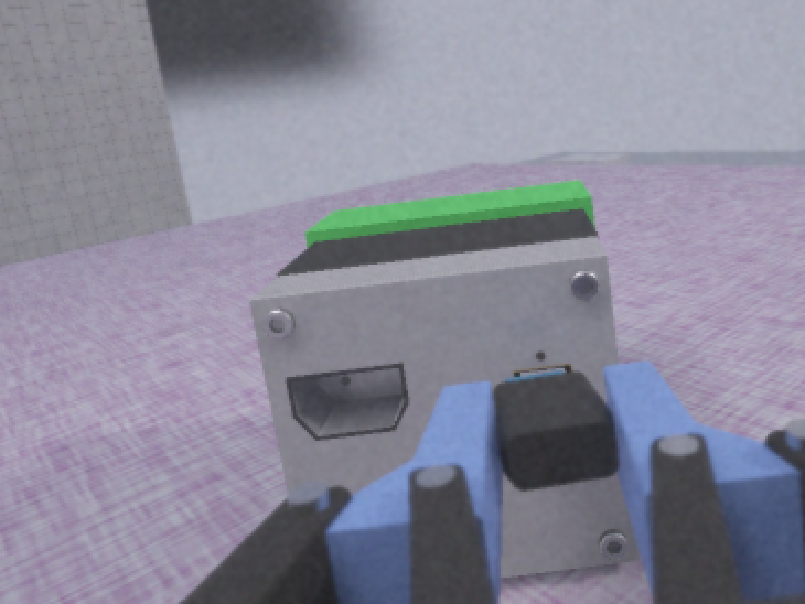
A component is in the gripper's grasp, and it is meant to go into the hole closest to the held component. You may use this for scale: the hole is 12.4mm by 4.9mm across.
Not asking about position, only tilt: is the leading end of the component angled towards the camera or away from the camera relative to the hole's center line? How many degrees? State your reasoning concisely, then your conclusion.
If it were straight, the component would be seen about 25° from end-on
It's seen about 14° from end-on
Its rear end leans 25 - 14 = 11° towards the camera, so its leading end points away from the camera
=> away, 11°
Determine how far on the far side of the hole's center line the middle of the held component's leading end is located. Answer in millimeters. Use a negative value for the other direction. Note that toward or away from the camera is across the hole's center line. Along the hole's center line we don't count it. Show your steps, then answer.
Leading end at (535, 385), hole at (543, 378)
Gap along the axis ≈ 7.7 mm
Pushed straight in, it lands at (534, 369)
Its miss has a component of 10.1 px towards the camera
Scale that way ≈ 4.39 px/mm
Offset = 10.1 / 4.39 = 2.3 mm
=> -2.3
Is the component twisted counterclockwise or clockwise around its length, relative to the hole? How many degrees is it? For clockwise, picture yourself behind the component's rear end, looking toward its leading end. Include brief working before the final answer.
Across its leading end, its midline runs from (506, 389) to (564, 380)
Matched to the hole, that would run from (506, 389) to (564, 380)
So it's rolled about 0°
=> 0°
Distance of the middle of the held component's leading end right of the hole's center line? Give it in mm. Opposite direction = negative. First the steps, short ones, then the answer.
Leading end at (535, 385), hole at (543, 378)
Gap along the axis ≈ 7.7 mm
Pushed straight in, it lands at (534, 369)
Its miss has a component of 8.5 px left
Scale that way ≈ 4.67 px/mm
Offset = 8.5 / 4.67 = 1.8 mm
=> -1.8
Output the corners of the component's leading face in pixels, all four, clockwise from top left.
(504, 378), (563, 369), (566, 391), (507, 400)
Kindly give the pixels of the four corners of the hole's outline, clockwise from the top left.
(513, 371), (571, 364), (573, 385), (516, 392)
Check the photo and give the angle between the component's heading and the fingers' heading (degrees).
12°
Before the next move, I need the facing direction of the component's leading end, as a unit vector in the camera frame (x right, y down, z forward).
[-0.08, 0.03, 1.00]
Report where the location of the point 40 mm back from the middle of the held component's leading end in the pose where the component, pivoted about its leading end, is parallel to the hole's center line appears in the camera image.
(545, 504)
